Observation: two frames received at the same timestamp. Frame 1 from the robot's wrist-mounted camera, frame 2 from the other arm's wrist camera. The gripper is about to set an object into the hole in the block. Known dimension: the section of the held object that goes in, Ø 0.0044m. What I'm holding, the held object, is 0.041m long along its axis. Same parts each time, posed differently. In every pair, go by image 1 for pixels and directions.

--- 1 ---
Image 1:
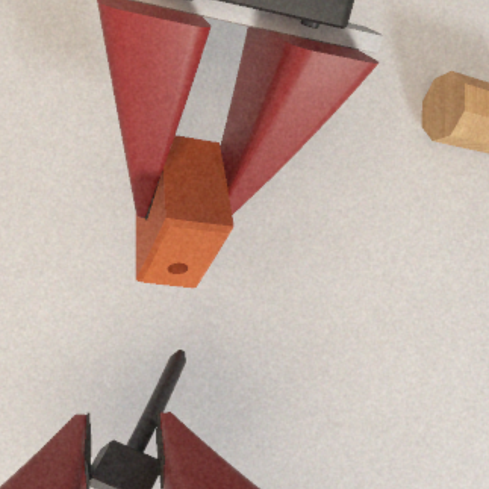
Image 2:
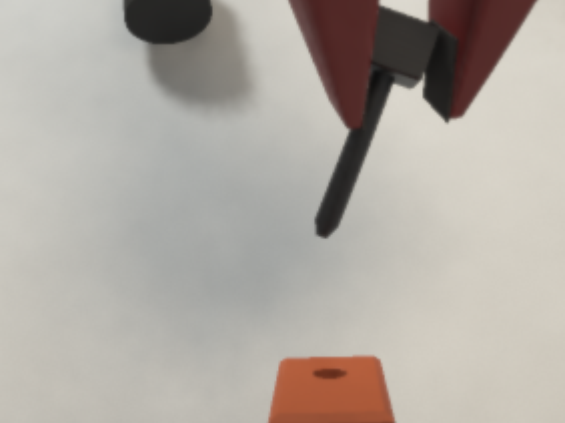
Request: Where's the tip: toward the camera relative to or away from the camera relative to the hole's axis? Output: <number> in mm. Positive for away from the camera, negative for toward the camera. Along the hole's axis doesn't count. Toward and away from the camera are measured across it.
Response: +3.8

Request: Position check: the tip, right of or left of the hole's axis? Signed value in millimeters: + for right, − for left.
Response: -0.2

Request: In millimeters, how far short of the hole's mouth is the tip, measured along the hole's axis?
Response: 24.5 mm

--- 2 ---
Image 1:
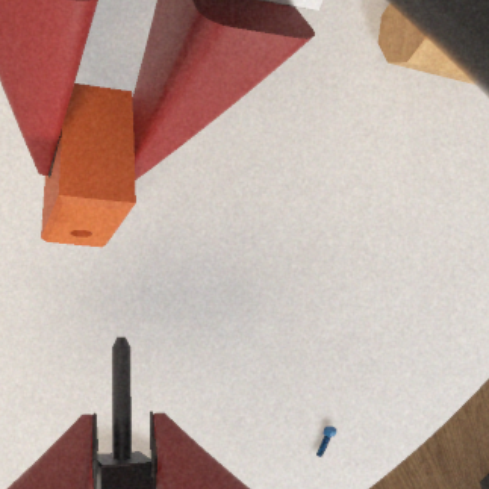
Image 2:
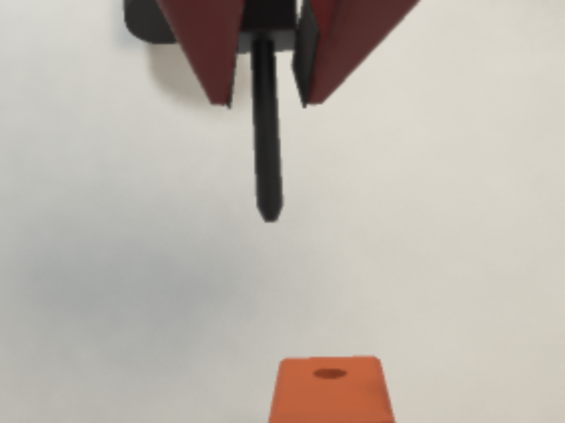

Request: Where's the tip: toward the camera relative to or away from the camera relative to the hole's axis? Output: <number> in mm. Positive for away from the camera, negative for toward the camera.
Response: -2.8

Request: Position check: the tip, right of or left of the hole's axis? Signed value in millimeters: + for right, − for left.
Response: +9.9

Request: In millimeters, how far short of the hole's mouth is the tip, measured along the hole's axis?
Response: 28.5 mm

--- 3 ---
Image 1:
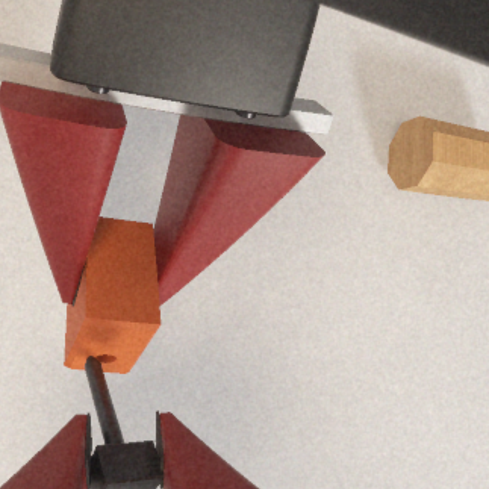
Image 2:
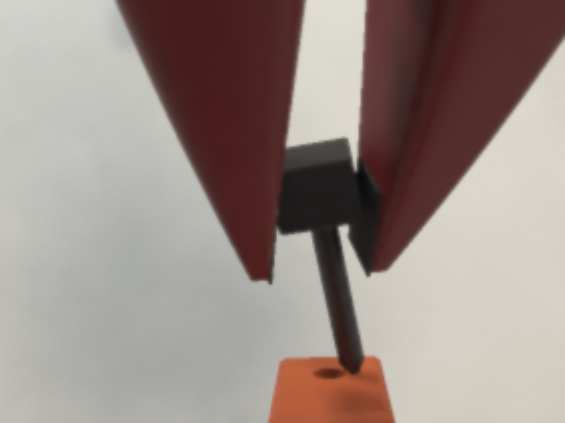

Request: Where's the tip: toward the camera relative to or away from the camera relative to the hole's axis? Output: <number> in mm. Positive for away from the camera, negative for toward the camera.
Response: -1.6

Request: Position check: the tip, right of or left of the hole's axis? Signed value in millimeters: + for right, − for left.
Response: -3.8

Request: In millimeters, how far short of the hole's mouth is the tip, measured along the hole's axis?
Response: 0.4 mm
